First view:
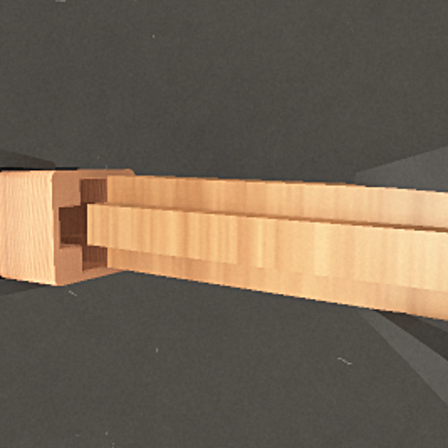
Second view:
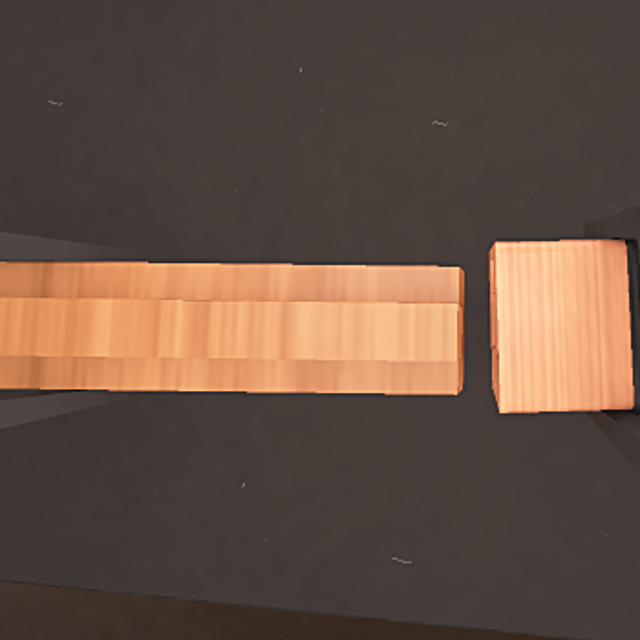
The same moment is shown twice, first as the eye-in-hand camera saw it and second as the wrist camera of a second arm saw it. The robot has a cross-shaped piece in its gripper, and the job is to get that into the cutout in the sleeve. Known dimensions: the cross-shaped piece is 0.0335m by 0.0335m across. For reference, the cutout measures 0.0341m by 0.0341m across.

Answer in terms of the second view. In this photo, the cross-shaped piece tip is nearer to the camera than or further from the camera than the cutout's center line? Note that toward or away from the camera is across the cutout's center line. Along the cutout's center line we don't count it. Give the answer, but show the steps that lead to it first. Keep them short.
The second view: tip at (463, 328), cutout at (493, 322)
The first view: tip at (118, 219), cutout at (98, 223)
Let g be the gap along the axis, d the offset away from the second view's camera, and s the offset downward in the second view
s ≈ 1.3 mm
In the second view it looks 8.4 mm out along the axis: 1.0 g + 0.05 d = 8.4
In the first view it looks 7.4 mm out along the axis: 0.68 g + 0.72 d - 0.14 s = 7.4
Solving: g = 8.3 mm, d = 2.7 mm
Answer: further

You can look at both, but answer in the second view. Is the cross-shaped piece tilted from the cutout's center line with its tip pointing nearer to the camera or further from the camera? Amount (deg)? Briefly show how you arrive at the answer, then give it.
If it were straight, the cross-shaped piece would be seen about 90° from end-on
It's seen about 91° from end-on
Its back end leans 91 - 90 = 1° further from the camera, so its tip points nearer to the camera
Answer: 1 degree nearer

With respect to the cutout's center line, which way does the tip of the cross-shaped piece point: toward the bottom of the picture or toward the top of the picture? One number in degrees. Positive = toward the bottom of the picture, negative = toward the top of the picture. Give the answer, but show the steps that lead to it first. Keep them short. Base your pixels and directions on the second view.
Tip at (463, 328)
50 mm back along its center line: (283, 326)
If it were straight, that would be at (281, 333)
The difference has a component of 7.1 px toward the top of the picture
At about 3.67 px/mm, that's 7.1 / 3.67 = 1.9 mm
Its back end leans asin(1.9 / 50) = 2° that way, so its tip points toward the bottom of the picture
Answer: 2

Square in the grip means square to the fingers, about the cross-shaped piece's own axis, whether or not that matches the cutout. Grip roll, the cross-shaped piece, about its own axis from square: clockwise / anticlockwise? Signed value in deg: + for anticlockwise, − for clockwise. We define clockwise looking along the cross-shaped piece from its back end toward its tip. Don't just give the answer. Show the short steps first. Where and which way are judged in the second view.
Across its tip, its midline runs from (462, 385) to (464, 272)
Square in the fingers, that would run from (462, 385) to (464, 272)
So it's rolled about 0°
Answer: 0

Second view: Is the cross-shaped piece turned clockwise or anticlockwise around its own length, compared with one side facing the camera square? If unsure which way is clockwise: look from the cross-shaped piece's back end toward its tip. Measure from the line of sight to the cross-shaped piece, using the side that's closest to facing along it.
clockwise
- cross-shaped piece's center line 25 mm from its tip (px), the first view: (171, 224)
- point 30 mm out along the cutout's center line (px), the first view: (158, 226)
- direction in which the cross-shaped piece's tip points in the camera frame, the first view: [-0.87, -0.04, 0.49]
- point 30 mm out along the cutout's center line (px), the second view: (383, 325)
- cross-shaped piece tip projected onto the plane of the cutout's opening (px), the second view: (493, 327)
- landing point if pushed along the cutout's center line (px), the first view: (103, 218)

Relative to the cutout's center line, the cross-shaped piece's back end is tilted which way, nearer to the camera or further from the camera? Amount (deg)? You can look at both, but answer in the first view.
1 degree further

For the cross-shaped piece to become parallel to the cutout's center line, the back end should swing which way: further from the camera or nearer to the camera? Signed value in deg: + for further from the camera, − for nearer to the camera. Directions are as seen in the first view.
-1
